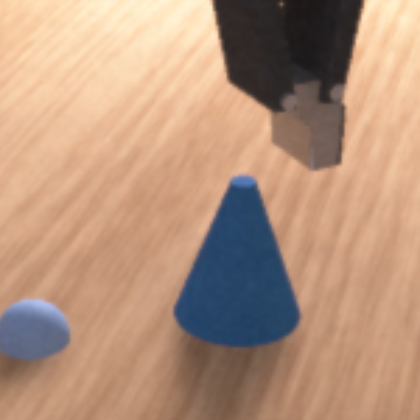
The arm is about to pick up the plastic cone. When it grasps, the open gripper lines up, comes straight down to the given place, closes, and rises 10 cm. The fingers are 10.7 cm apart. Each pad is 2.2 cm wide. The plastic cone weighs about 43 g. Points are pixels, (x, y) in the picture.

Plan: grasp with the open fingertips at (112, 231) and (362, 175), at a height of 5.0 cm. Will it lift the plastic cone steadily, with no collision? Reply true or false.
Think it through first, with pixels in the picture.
Way in: clear.
The fingers overlap it by 0.9 cm from their tips.
Width at the pads: 1.5 cm
Once gripped, the pads press on it about 20° from head-on.
Weight: about 43 g
Center of mass: (238, 273), 0.0 cm horizontally from the middle of where it's gripped
The pads can hold that.
Answer: true
